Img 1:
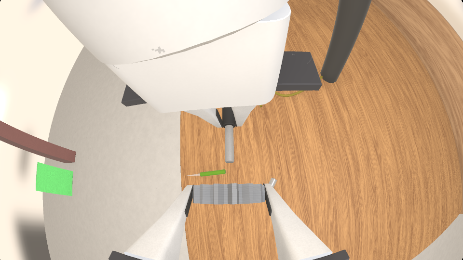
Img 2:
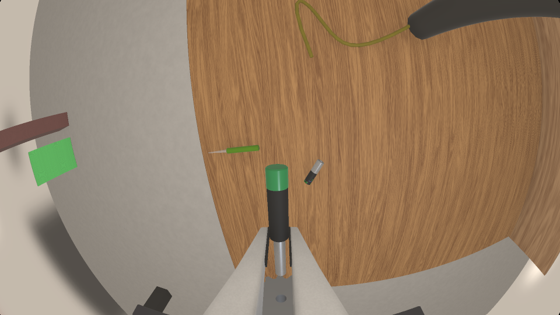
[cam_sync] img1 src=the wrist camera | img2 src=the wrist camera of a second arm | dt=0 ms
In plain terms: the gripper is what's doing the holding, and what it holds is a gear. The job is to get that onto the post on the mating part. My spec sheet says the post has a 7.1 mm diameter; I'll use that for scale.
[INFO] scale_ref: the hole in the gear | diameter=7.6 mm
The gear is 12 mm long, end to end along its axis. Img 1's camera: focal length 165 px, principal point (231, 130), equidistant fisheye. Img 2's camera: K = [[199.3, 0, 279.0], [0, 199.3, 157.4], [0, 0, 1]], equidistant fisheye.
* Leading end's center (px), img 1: (228, 186)
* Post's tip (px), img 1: (229, 162)
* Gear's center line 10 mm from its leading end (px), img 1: (228, 200)
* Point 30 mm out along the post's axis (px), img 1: (230, 200)
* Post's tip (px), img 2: (280, 272)
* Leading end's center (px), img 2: (281, 298)
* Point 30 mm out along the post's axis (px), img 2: (281, 298)
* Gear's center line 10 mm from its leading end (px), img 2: (281, 305)
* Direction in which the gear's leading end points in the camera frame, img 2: [-0.03, -0.97, -0.23]
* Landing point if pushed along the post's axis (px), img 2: (280, 281)
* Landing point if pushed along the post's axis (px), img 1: (228, 160)

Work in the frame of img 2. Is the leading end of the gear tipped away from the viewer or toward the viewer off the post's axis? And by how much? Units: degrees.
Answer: 0°

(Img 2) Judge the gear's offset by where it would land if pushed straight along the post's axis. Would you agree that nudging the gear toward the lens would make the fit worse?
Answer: Yes

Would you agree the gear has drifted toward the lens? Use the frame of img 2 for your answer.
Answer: Yes

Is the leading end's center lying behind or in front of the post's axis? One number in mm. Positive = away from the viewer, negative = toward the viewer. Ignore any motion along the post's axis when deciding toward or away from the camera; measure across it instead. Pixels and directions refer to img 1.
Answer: -7.7

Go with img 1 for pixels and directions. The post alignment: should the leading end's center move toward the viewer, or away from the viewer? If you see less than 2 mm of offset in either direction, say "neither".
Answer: Away
